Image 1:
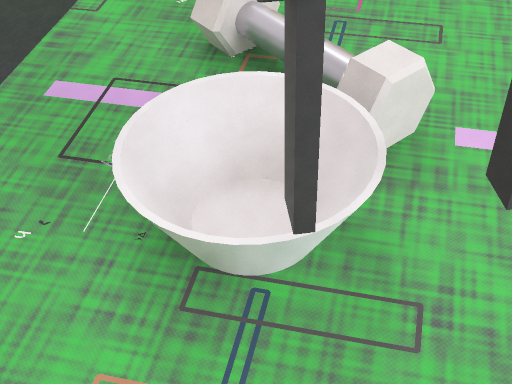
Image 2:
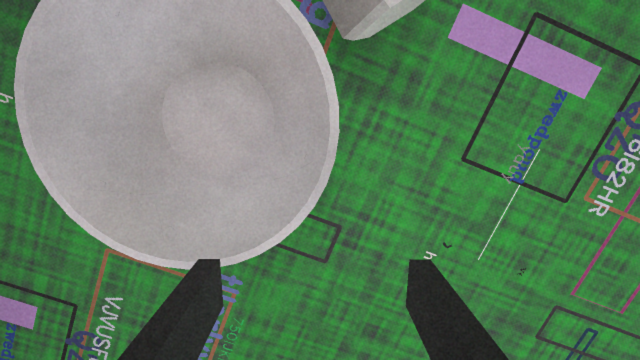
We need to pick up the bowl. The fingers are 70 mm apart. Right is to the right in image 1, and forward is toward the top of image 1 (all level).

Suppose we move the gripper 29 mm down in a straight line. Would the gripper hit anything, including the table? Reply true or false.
true
